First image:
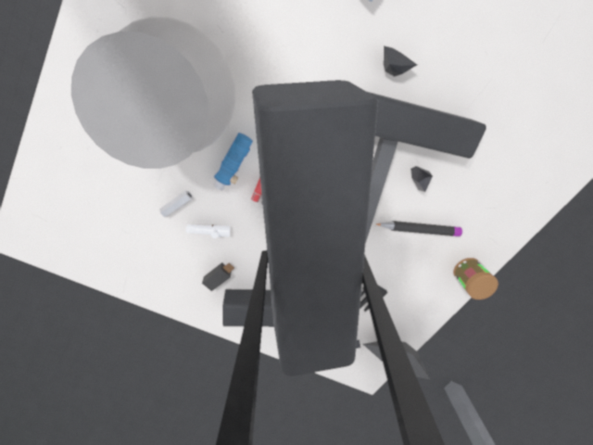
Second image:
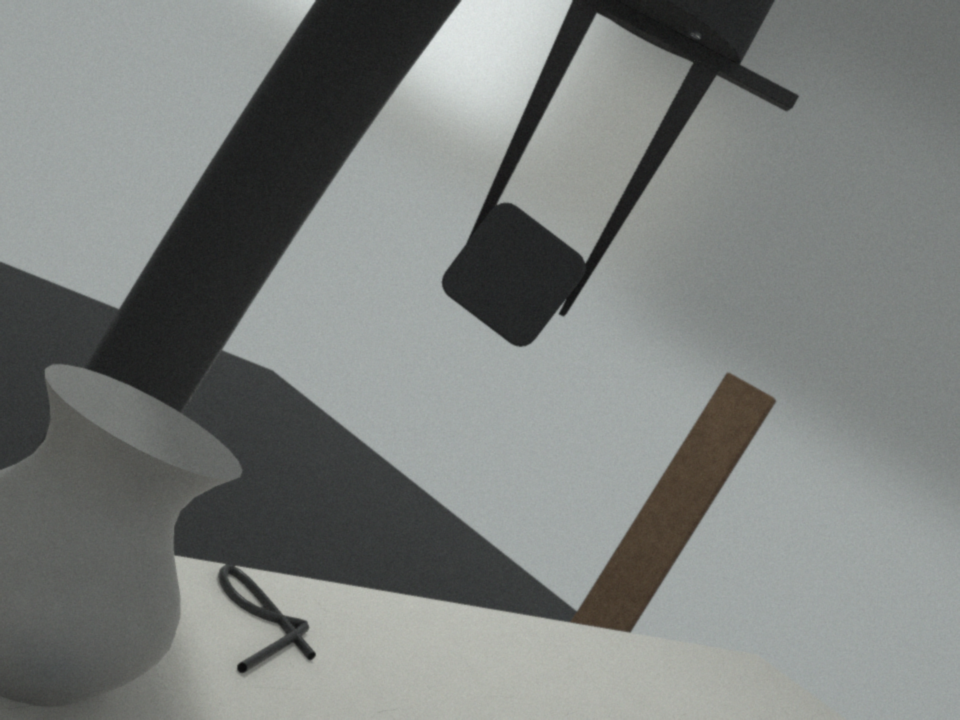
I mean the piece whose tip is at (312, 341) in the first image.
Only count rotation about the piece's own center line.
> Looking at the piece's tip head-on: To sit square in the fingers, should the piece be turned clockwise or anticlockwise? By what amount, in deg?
Anticlockwise, 9 deg
